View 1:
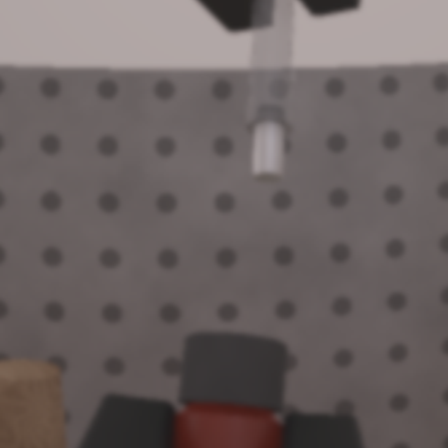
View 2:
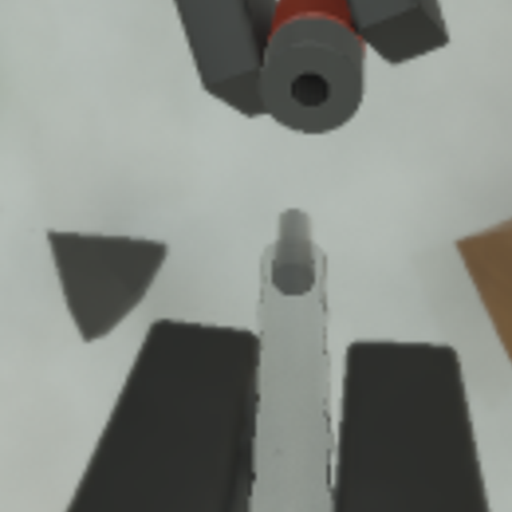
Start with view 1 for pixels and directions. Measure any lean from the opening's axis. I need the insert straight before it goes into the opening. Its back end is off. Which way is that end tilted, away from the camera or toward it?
Away from the camera.
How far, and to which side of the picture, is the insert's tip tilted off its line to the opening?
3° to the right
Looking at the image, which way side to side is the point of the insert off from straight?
Right
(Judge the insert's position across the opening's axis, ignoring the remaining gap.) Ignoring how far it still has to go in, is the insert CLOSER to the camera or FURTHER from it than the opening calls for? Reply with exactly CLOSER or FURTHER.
FURTHER
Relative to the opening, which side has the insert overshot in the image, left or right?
Right
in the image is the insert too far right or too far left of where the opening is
too far right
